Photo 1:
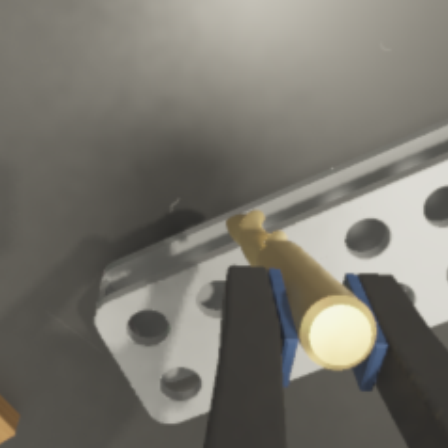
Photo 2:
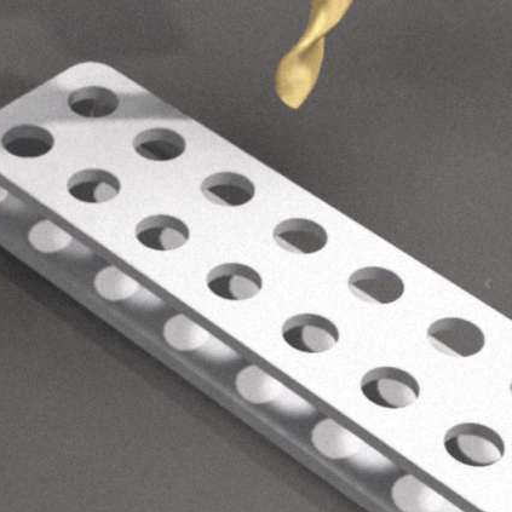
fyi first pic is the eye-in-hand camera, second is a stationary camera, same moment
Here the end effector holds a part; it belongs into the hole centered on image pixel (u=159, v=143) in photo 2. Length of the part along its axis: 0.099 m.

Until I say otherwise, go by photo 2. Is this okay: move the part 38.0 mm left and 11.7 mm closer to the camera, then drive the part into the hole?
Not yet. Swing the part's back end 15° left and 6° closer to the camera, pivoting on its leading end. Then make that move, and push it straight in.
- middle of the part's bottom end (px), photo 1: (244, 221)
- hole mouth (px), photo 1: (218, 300)
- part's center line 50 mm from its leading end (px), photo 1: (277, 260)
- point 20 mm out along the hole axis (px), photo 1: (224, 333)
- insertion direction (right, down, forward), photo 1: [-0.01, -0.34, 0.94]
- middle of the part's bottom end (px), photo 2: (286, 95)
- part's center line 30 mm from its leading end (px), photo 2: (321, 17)
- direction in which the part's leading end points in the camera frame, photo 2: [-0.25, 0.73, 0.64]
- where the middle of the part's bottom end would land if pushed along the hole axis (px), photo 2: (282, 131)
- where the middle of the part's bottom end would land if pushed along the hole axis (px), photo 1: (239, 203)
